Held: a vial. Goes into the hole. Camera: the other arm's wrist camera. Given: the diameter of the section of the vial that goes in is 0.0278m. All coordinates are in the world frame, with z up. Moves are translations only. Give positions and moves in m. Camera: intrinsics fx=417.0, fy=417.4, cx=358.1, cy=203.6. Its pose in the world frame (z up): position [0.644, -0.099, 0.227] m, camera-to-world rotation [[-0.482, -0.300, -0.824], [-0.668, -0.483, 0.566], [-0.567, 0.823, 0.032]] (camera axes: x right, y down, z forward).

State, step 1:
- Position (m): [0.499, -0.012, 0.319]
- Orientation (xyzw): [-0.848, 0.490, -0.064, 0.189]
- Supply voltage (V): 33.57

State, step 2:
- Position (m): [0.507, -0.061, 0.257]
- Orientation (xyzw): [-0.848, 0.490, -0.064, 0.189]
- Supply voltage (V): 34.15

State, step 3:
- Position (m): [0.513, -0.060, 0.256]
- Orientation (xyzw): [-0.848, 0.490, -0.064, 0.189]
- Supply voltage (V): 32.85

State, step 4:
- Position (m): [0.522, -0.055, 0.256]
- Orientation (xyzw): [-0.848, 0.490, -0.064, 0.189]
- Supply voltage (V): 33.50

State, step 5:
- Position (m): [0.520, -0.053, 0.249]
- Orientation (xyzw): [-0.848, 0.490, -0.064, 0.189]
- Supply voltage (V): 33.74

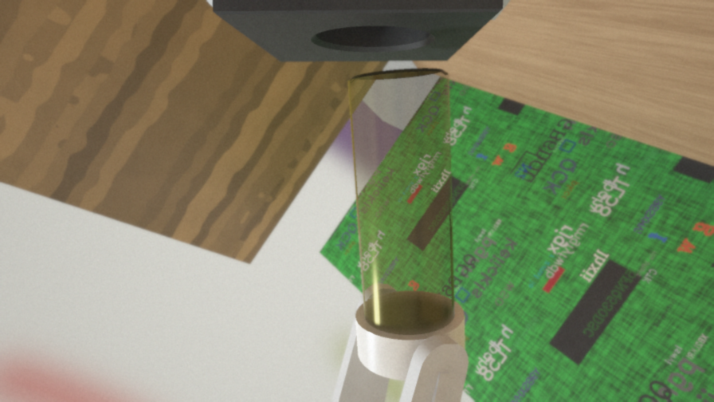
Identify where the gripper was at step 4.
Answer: [0.522, -0.055, 0.256]
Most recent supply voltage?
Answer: 33.74 V
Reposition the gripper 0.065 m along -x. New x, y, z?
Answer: [0.455, -0.053, 0.249]
